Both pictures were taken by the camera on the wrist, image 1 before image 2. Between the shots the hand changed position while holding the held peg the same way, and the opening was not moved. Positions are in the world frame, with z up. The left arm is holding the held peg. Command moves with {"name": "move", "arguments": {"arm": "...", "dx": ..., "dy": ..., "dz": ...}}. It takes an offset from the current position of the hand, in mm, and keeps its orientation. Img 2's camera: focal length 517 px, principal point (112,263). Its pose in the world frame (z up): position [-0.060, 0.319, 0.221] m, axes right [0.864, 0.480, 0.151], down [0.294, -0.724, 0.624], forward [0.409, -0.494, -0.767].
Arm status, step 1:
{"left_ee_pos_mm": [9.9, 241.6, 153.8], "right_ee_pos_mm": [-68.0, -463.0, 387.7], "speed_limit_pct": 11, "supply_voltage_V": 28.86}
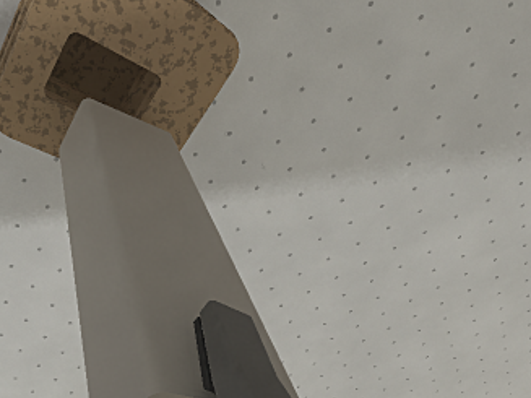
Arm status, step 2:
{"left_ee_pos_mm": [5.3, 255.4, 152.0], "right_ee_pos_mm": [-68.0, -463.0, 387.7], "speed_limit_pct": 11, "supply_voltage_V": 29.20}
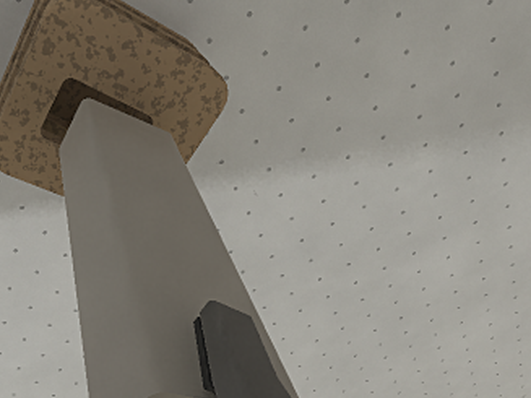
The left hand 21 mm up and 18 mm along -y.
{"name": "move", "arguments": {"arm": "left", "dx": 0.0, "dy": -18.0, "dz": 21.0}}

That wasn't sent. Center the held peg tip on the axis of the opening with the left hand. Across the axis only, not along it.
{"name": "move", "arguments": {"arm": "left", "dx": -6.6, "dy": 0.2, "dz": 0.0}}

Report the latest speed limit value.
11%
